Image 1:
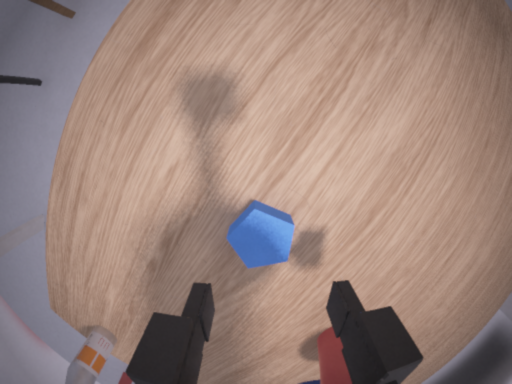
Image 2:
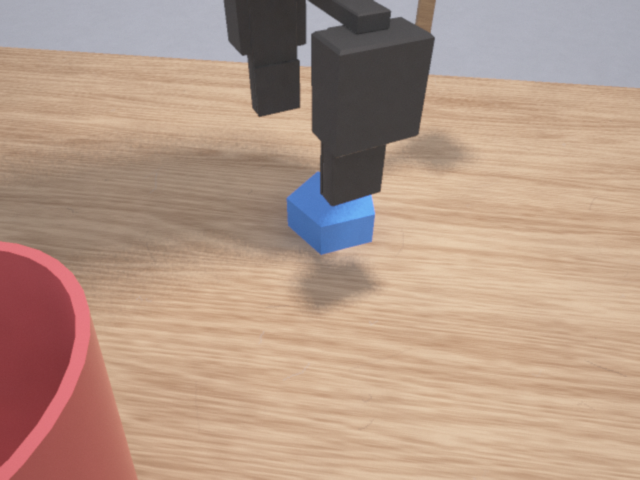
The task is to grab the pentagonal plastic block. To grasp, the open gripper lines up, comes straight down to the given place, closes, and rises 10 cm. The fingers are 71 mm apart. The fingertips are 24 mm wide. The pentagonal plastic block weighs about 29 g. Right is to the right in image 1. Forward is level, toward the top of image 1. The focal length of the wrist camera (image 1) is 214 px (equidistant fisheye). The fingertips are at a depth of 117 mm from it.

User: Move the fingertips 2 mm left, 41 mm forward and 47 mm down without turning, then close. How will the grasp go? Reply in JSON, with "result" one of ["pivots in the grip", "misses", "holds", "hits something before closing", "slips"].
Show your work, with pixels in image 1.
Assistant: Open fingertips: [216, 207] and [315, 207]
Their height above the table: 13 mm
Way in: clear.
The fingers overlap it by 7 mm from their tips.
Width at the pads: 39 mm
Once gripped, the pads press on it about 20° from head-on.
Weight: about 29 g
Center of mass: [262, 235], 18 mm horizontally from the middle of where it's gripped
The pads can hold that.
Answer: {"result": "holds"}

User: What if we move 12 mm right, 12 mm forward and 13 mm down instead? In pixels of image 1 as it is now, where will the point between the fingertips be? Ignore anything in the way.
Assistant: [290, 270]

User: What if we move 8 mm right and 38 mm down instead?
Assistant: [280, 263]
